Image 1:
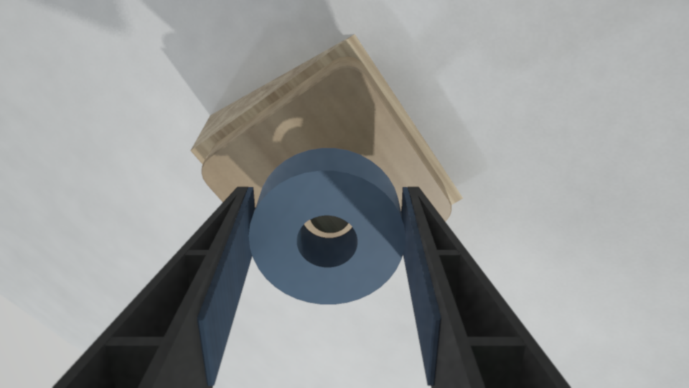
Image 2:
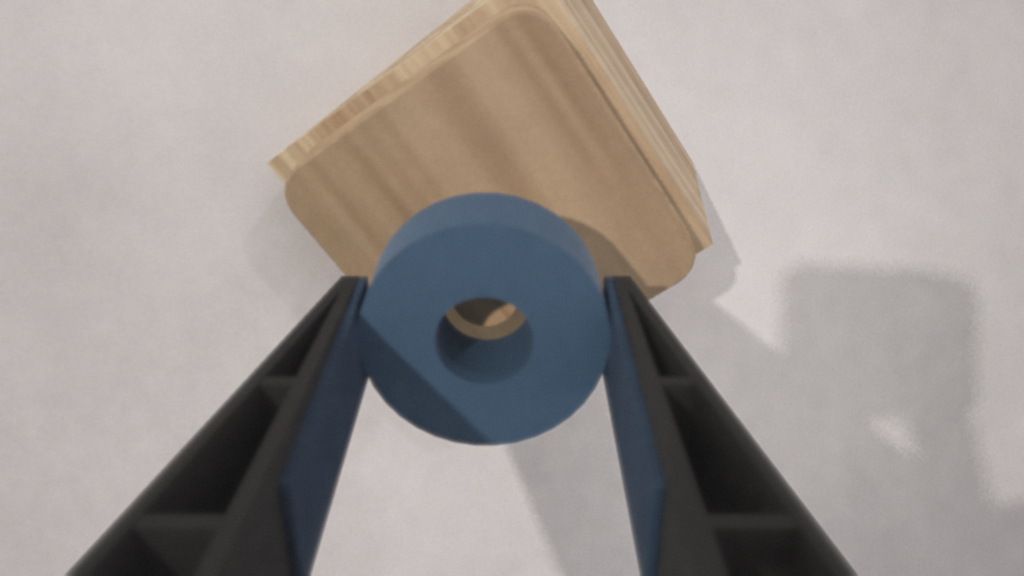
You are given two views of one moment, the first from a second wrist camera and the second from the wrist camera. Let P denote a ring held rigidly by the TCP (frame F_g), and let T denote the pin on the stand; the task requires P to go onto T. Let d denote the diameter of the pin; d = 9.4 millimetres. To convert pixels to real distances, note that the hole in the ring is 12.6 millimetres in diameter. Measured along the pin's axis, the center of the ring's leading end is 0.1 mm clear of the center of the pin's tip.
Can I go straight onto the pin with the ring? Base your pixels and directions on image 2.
Yes. It's lined up and straight, so guide it straight on.
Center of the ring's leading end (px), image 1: (328, 213)
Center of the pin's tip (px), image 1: (330, 215)
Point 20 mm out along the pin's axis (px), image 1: (327, 265)
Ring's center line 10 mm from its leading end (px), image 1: (327, 236)
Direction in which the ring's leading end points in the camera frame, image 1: [0.00, -0.44, 0.90]
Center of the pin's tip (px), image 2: (484, 296)
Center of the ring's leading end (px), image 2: (486, 300)
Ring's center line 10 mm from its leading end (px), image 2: (484, 333)
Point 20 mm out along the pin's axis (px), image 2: (479, 368)
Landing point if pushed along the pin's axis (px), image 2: (486, 299)
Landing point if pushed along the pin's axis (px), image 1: (328, 213)
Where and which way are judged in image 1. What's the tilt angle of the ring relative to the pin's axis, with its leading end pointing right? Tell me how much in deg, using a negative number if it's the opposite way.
0
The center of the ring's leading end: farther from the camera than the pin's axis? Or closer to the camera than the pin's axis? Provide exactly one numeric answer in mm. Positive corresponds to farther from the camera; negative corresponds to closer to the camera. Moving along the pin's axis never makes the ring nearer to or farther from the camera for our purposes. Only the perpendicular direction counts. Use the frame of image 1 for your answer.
0
